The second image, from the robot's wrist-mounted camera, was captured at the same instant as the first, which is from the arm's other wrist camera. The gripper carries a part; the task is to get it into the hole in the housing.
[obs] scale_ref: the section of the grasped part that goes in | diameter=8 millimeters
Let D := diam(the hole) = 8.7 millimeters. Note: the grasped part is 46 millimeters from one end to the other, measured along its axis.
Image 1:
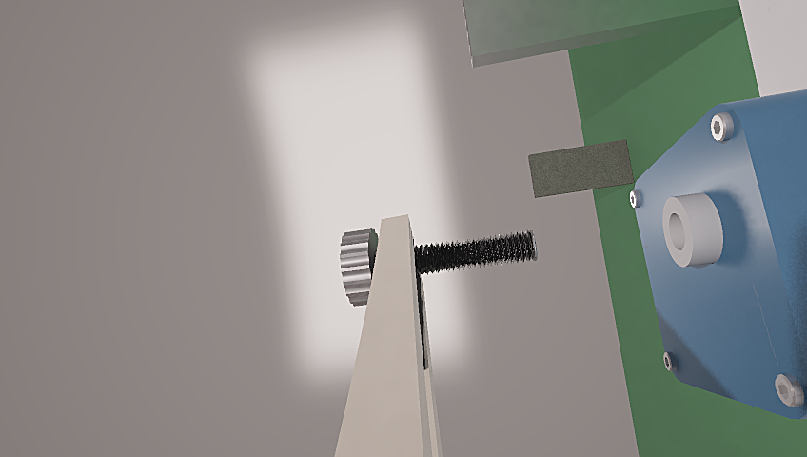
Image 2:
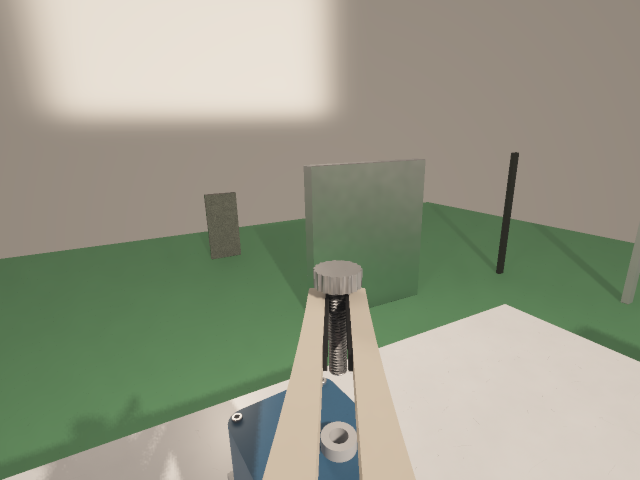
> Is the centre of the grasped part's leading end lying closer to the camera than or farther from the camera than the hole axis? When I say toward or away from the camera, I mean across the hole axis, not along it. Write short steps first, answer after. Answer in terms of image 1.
Image 1: leading end at [534, 245], hole at [676, 231]
Image 2: leading end at [337, 370], hole at [338, 435]
Let g be the gap along the axis, d the offset away from image 1's camera, and s the offset downward in image 1
s ≈ -1.4 mm
In image 1 it looks 30.6 mm out along the axis: 0.94 g + 0.34 d = 30.6
In image 2 it looks -0.1 mm across the axis (right is positive): -0.46 d - 0.89 s = -0.1
Solving: g = 31.5 mm, d = 2.9 mm
Final answer: farther
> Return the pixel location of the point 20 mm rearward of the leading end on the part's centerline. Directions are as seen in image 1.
[453, 255]
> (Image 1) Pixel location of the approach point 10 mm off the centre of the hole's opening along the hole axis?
[631, 237]
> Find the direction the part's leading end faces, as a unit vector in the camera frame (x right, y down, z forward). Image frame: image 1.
[0.98, -0.14, -0.15]
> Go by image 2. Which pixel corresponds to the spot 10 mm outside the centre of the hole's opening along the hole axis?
[338, 417]
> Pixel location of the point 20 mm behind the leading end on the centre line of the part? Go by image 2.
[337, 328]
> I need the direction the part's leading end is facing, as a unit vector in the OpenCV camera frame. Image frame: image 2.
[0.02, 0.96, 0.28]
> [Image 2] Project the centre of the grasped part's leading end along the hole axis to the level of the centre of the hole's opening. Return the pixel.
[338, 429]
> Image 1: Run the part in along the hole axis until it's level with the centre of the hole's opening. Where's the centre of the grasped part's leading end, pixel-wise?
[670, 226]
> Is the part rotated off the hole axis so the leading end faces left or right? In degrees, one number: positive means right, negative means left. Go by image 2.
0
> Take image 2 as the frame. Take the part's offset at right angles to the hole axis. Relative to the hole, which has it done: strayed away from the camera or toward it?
away
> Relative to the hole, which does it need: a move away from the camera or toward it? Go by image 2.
toward
